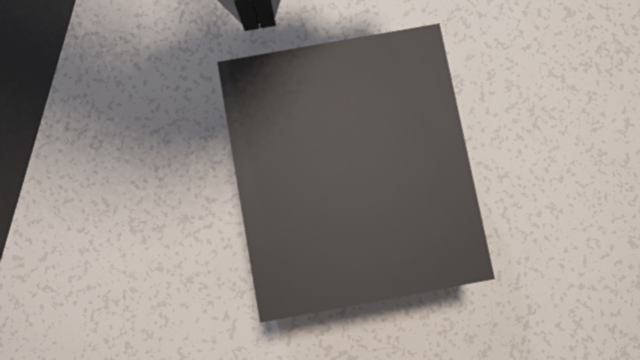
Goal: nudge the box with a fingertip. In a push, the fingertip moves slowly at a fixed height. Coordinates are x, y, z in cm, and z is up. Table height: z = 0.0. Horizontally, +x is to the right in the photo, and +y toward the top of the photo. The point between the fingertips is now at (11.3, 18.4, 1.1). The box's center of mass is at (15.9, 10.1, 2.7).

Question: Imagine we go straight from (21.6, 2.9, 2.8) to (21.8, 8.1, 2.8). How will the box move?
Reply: It slides, and turns counterclockwise by about 15° (seen from above).
